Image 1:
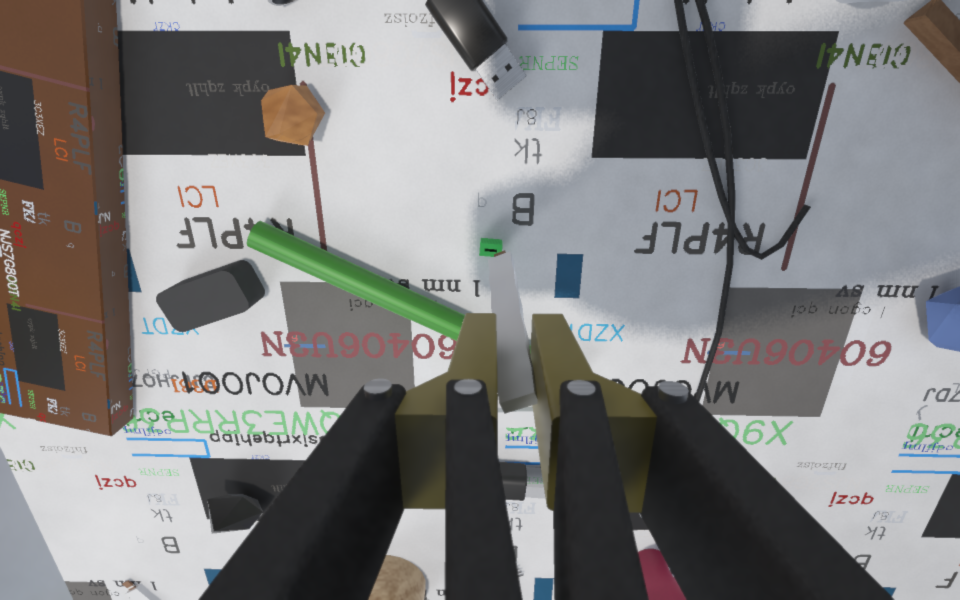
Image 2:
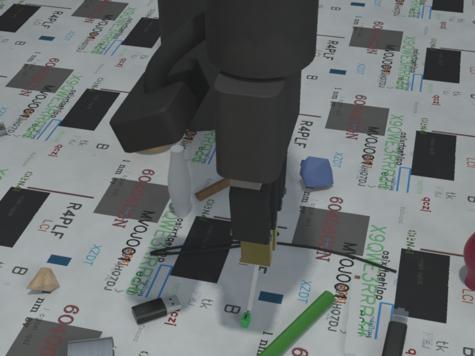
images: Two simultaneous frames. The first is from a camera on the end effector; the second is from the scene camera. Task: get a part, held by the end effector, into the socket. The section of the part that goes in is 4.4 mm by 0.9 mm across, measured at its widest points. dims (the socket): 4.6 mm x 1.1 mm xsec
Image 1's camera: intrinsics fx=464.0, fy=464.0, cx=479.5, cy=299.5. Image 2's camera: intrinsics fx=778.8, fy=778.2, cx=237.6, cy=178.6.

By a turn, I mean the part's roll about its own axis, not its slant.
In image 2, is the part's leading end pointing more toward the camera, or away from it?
Away
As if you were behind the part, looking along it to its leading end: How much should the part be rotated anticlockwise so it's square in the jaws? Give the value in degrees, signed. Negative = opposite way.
-21.4
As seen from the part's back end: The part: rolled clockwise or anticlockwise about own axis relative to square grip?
Anticlockwise
